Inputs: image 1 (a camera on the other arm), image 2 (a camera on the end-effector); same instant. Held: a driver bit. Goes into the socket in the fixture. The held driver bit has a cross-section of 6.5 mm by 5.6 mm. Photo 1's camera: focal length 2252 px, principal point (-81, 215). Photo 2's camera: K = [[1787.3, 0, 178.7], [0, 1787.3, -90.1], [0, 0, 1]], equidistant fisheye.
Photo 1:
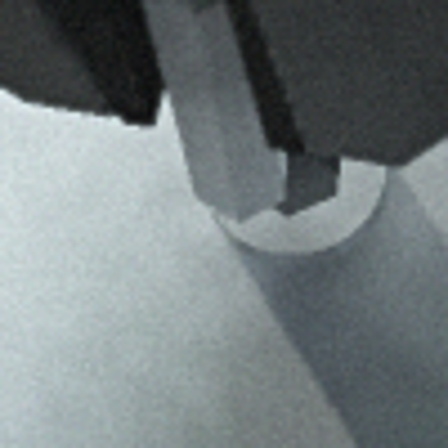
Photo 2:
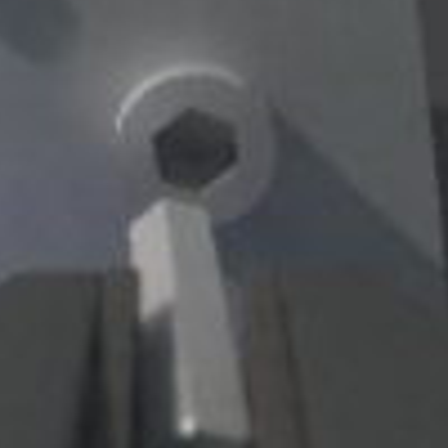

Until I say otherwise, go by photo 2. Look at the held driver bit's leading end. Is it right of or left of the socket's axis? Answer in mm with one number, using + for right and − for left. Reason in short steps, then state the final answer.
Leading end at (173, 237), socket at (195, 152)
Gap along the axis ≈ 8.5 mm
Pushed straight in, it lands at (170, 200)
Its miss has a component of 28.7 px left
Scale that way ≈ 13.11 px/mm
Offset = 28.7 / 13.11 = 2.2 mm
Answer: -2.2

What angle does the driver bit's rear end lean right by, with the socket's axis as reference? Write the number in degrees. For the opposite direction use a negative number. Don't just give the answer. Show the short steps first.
Leading end at (173, 237)
30 mm back along its center line: (196, 413)
If it were straight, that would be at (183, 414)
The difference has a component of 13.4 px right
At about 17.83 px/mm, that's 13.4 / 17.83 = 0.8 mm
Its rear end leans asin(0.8 / 30) = 2° that way, so its leading end points left
Answer: 2

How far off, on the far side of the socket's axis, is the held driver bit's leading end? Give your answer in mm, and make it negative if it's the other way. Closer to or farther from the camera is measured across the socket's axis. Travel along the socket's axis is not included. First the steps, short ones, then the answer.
Photo 2: leading end at (173, 237), socket at (195, 152)
Photo 1: leading end at (241, 176), socket at (292, 166)
Let g be the gap along the axis, d the offset away from photo 2's camera, and s the offset to the right in photo 2
s ≈ -2.2 mm
In photo 2 it looks 5.9 mm out along the axis: 0.29 g + 0.96 d + 0.03 s = 5.9
In photo 1 it looks 0.0 mm out along the axis: 0.3 g - 0.9 d - 0.32 s = 0.0
Solving: g = 8.5 mm, d = 3.6 mm
Answer: 3.6
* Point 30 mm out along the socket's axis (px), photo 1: (260, 2)
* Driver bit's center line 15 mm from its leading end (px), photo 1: (226, 100)
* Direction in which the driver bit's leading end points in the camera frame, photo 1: [0.19, 0.27, 0.94]
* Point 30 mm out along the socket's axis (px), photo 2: (211, 296)
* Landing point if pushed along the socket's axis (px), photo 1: (251, 213)

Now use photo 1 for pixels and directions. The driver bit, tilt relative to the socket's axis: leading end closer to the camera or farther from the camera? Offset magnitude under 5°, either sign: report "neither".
neither
